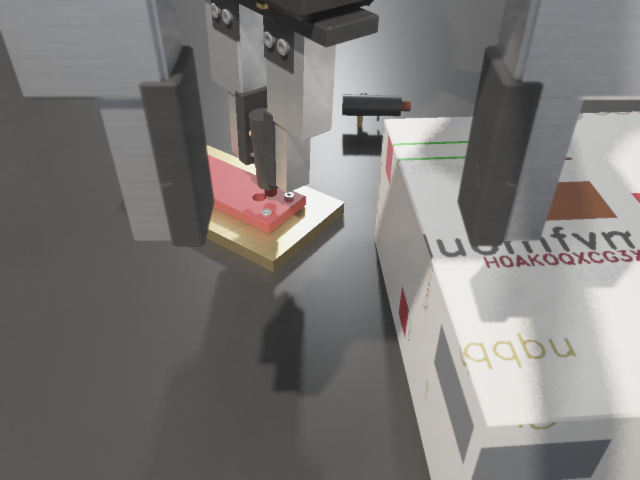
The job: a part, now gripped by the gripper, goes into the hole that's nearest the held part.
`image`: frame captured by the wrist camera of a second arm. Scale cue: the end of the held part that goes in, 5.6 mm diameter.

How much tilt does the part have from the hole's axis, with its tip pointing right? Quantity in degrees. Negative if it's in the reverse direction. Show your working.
Tip at (271, 193)
10 mm back along its center line: (269, 174)
If it were straight, that would be at (270, 174)
The difference has a component of 0.8 px left
At about 2.31 px/mm, that's 0.8 / 2.31 = 0.3 mm
Its rear end leans asin(0.3 / 10) = 2° that way, so its tip points right
So: +2

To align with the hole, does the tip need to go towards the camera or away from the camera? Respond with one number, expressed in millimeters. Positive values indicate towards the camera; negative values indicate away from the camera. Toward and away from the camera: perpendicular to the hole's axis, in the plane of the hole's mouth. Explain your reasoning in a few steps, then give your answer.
Tip at (271, 193), hole at (259, 197)
Gap along the axis ≈ 3.0 mm
Pushed straight in, it lands at (271, 199)
Its miss has a component of 2.6 px towards the camera
Scale that way ≈ 1.28 px/mm
Offset = 2.6 / 1.28 = 2.0 mm
So: -2.0

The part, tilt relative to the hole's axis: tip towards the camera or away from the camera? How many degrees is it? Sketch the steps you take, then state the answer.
Tip at (271, 193)
10 mm back along its center line: (269, 174)
If it were straight, that would be at (270, 174)
The difference has a component of 0.3 px away from the camera
At about 1.25 px/mm, that's 0.3 / 1.25 = 0.2 mm
Its rear end leans asin(0.2 / 10) = 1° that way, so its tip points towards the camera
So: 1° towards

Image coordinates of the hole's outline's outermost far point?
(259, 193)

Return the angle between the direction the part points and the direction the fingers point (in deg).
4

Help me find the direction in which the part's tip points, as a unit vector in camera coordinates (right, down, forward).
[0.03, 0.79, 0.61]

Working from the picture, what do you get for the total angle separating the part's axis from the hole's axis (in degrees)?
2
